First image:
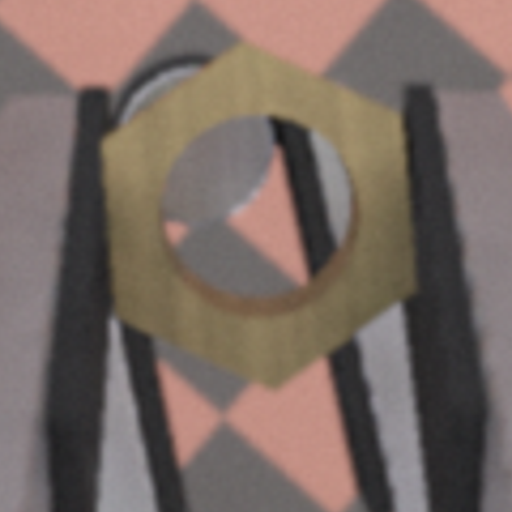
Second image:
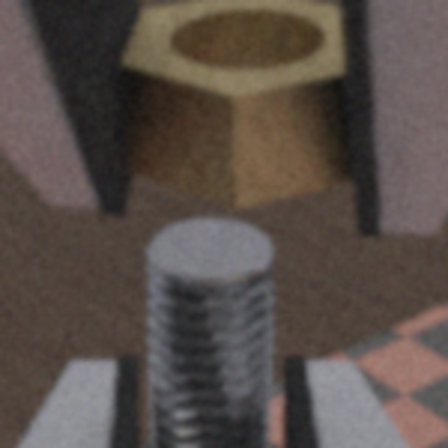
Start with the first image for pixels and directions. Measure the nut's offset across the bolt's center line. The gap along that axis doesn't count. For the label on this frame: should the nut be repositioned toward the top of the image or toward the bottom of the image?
Top
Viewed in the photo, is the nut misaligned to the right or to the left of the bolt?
Right
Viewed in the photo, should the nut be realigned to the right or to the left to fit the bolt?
Left
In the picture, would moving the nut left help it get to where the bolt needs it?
Yes
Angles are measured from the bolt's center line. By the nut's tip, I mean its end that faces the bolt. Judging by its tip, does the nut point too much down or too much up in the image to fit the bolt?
up
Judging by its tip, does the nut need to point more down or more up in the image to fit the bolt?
down
